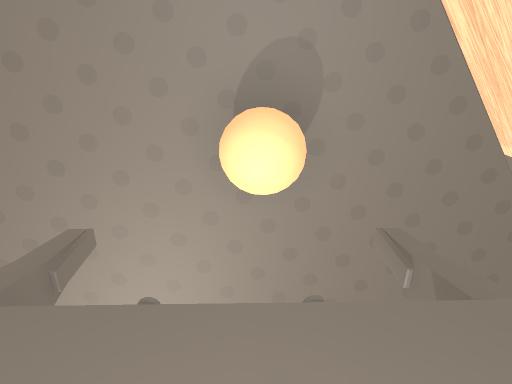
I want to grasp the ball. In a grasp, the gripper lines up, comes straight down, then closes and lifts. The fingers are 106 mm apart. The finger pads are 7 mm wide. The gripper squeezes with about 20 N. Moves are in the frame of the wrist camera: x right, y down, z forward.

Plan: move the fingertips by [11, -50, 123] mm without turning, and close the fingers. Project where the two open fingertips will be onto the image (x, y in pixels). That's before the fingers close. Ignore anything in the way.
[190, 147] and [330, 148]

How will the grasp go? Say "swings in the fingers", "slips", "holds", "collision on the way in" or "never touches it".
holds
